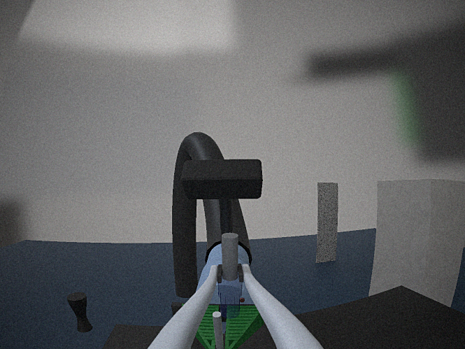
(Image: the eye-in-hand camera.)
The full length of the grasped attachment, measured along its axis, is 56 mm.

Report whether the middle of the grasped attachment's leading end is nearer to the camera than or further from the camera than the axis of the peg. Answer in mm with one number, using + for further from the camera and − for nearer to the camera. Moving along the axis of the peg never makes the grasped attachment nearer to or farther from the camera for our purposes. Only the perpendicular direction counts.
-1
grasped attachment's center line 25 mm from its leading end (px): (230, 282)
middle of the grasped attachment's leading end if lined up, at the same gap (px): (216, 313)
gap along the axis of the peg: 1 mm
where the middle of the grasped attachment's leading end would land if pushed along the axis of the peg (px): (230, 314)
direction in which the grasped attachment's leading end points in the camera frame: [0.00, 0.98, 0.21]
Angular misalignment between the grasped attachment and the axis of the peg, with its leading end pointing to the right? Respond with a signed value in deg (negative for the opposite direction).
-2
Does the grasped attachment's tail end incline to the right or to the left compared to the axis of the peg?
right
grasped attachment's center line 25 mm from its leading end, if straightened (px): (228, 283)
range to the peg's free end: 15.8 cm
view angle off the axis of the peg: 46°
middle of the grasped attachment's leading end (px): (230, 313)
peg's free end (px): (216, 314)
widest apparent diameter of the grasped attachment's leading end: 19 px
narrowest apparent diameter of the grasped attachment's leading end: 12 px
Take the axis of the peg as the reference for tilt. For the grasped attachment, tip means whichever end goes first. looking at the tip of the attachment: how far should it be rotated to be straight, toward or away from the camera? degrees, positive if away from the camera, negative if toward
+4°
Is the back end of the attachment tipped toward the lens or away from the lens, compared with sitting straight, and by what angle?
Away from the lens, 4°
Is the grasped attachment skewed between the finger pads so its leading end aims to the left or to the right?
left
